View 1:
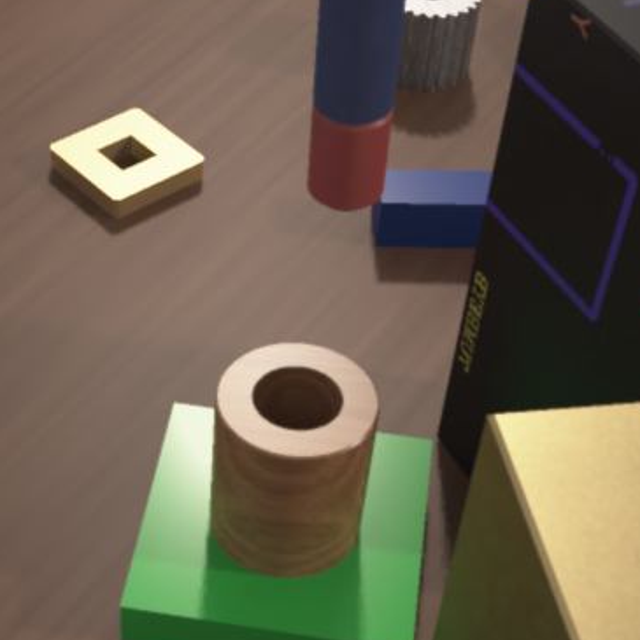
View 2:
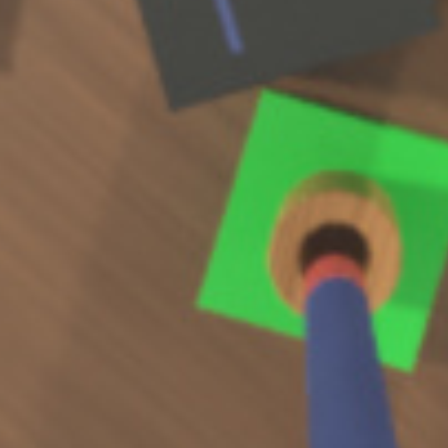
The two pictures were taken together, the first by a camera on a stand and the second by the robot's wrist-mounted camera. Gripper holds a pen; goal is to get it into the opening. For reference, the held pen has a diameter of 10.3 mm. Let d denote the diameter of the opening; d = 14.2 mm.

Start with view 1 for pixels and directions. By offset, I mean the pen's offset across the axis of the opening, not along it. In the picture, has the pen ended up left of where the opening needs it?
No
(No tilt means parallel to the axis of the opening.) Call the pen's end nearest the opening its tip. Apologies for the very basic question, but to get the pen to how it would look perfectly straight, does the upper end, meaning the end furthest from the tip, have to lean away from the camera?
Yes
